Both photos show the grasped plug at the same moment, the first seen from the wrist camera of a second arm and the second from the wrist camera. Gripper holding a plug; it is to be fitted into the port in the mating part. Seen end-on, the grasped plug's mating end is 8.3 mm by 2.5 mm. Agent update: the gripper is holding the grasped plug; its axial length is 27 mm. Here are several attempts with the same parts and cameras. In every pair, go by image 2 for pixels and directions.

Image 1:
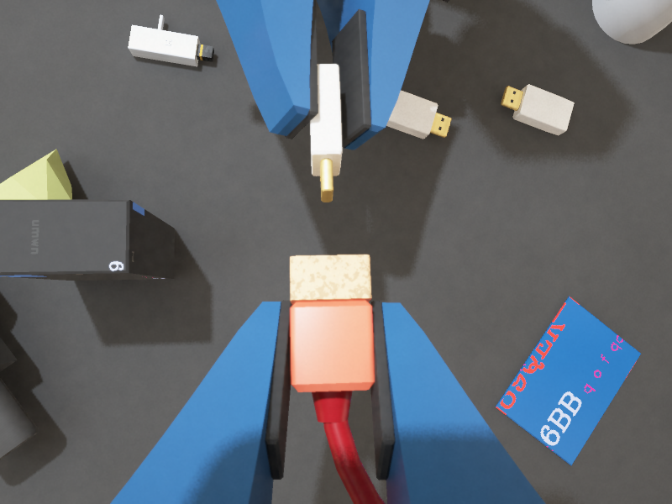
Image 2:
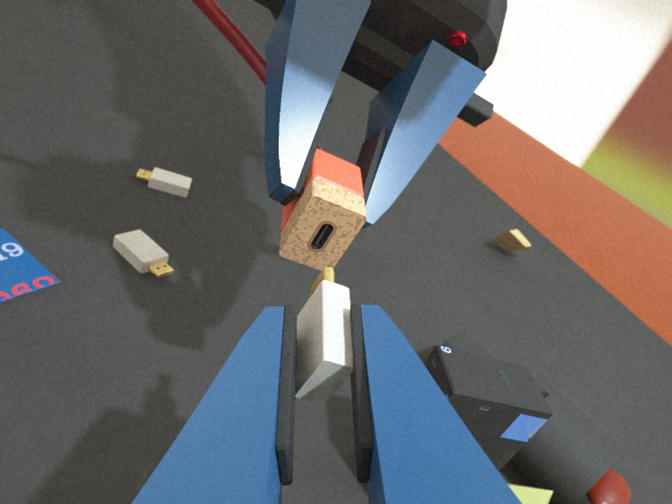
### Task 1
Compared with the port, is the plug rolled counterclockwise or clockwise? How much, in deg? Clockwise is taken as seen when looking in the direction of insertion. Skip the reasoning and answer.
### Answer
0.0 degrees
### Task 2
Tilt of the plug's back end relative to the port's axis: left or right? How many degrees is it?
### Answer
0.1 degrees right
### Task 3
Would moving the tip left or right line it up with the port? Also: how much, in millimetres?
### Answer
0.0 mm
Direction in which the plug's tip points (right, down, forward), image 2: [-0.03, -0.65, 0.76]
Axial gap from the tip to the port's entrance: 14.8 mm

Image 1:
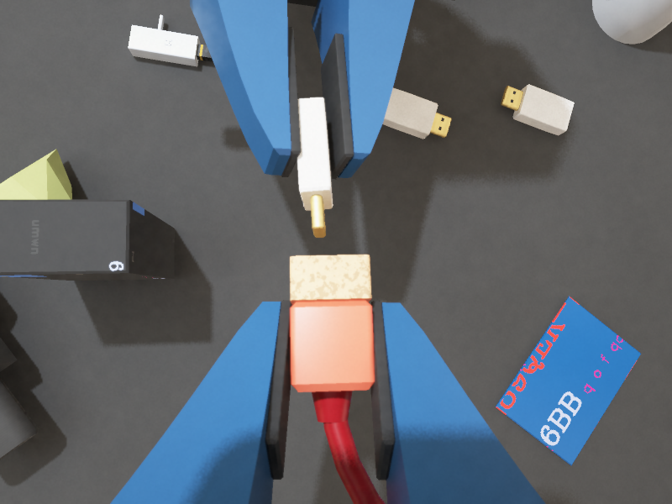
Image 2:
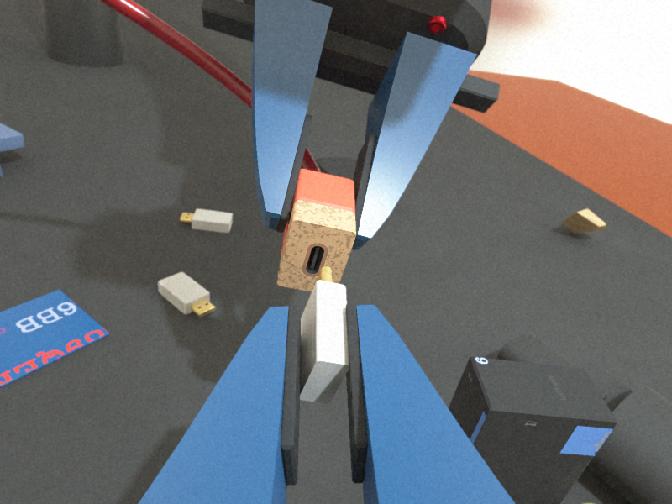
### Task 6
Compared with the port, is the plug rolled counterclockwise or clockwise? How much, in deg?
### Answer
3.4 degrees clockwise
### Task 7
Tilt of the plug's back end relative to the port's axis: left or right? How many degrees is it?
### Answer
2.3 degrees right
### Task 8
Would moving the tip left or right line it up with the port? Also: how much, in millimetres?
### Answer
1.9 mm left
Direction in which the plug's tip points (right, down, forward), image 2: [-0.03, -0.65, 0.76]
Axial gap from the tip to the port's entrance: 6.7 mm

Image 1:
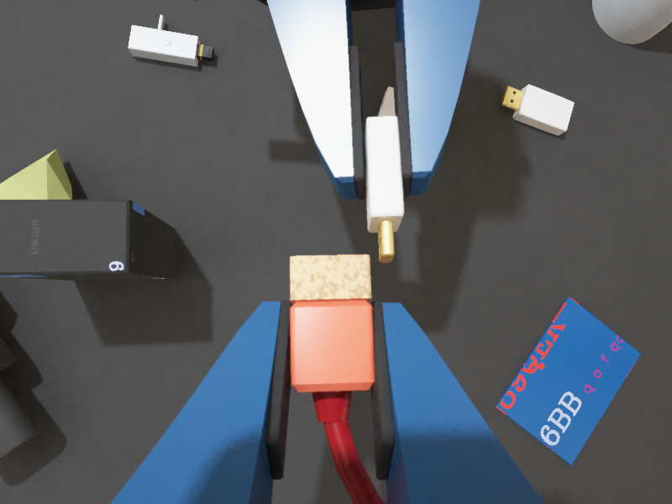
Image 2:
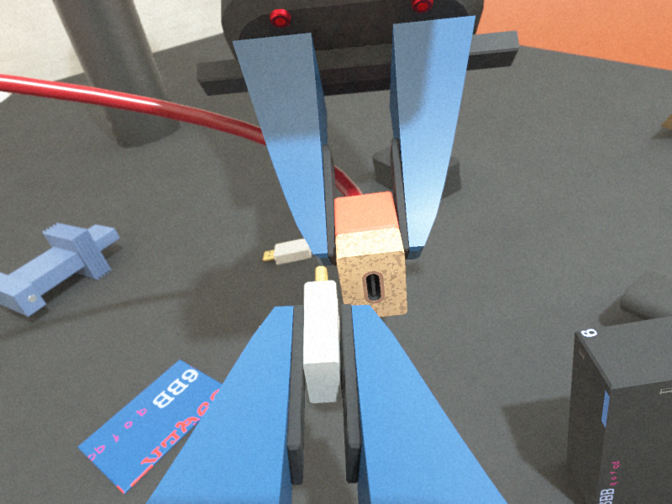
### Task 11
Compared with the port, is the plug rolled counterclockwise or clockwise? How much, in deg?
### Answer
3.4 degrees clockwise
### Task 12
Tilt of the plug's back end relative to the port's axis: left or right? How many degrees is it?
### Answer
0.0 degrees
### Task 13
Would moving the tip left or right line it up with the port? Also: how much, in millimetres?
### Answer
11.5 mm right
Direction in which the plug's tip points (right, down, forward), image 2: [-0.03, -0.65, 0.76]
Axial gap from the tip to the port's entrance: 0.2 mm

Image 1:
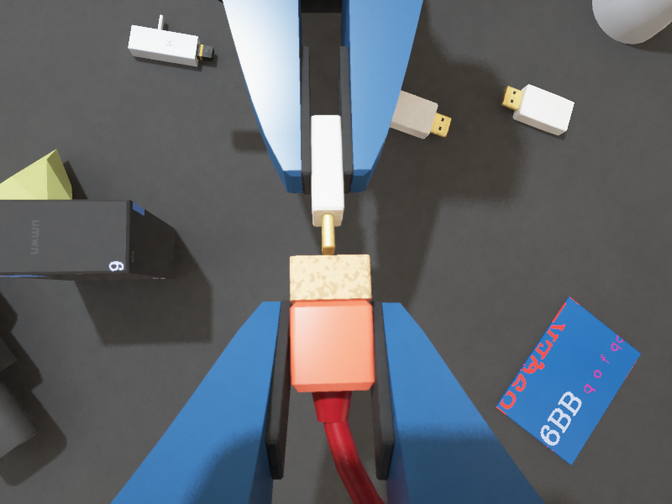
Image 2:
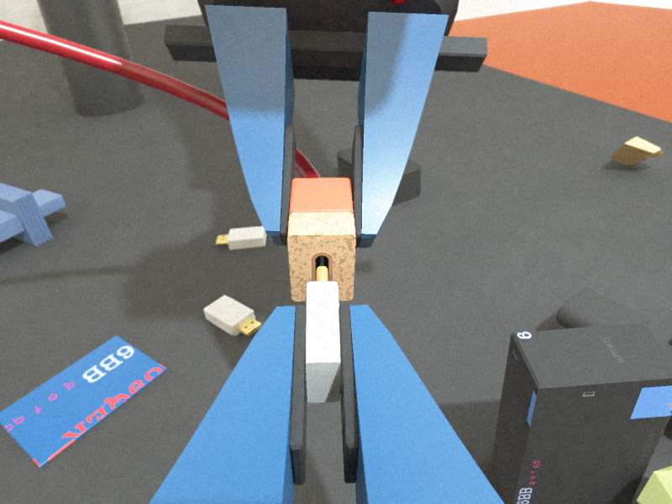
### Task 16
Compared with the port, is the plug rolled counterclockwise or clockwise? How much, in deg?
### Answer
0.0 degrees
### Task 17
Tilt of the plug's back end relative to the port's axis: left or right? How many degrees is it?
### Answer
0.0 degrees
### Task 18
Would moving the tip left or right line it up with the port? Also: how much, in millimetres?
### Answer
0.0 mm
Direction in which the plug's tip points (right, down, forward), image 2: [-0.03, -0.65, 0.76]
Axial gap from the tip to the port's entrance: 3.0 mm
